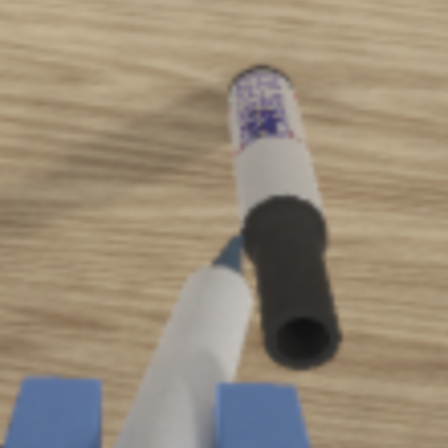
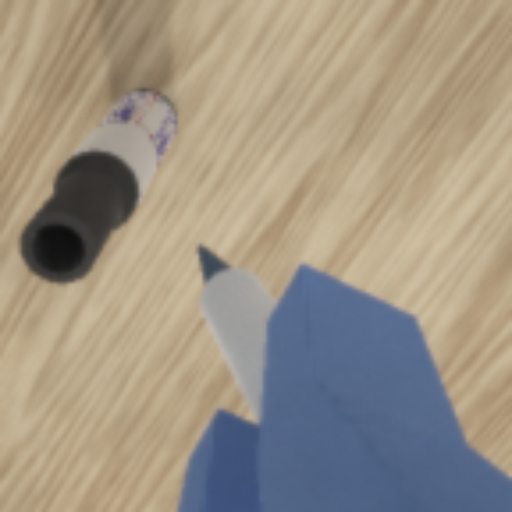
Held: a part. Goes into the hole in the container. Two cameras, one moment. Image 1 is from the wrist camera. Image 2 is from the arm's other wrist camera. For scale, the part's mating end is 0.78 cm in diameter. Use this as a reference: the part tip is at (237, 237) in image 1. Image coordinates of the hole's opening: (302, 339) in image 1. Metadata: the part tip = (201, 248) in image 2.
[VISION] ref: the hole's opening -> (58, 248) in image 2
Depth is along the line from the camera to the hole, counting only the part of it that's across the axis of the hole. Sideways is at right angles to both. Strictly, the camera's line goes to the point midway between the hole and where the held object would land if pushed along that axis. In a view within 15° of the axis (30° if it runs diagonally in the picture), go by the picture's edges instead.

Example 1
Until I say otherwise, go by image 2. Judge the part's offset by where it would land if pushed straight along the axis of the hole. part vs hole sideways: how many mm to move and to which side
24.0 mm, left
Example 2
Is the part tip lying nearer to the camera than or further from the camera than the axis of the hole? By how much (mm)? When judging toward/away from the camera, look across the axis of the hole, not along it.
nearer, 13.5 mm
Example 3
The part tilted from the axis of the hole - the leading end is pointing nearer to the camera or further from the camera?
further
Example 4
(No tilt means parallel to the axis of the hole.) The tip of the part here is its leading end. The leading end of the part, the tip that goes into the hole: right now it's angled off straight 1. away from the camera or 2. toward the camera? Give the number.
1
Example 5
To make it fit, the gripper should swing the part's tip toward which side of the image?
Right
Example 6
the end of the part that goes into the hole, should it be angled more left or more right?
right
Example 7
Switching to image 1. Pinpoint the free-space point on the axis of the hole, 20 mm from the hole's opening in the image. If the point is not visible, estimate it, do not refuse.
(315, 418)
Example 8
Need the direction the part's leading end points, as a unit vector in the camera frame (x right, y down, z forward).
[0.19, -0.16, 0.97]
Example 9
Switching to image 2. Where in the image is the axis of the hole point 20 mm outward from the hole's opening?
(27, 293)
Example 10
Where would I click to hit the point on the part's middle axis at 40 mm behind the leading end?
(253, 332)
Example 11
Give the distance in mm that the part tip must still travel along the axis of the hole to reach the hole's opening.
2.2 mm
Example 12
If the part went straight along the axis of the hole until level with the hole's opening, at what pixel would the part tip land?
(202, 244)
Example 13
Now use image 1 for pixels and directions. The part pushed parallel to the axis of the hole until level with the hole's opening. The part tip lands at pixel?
(237, 230)
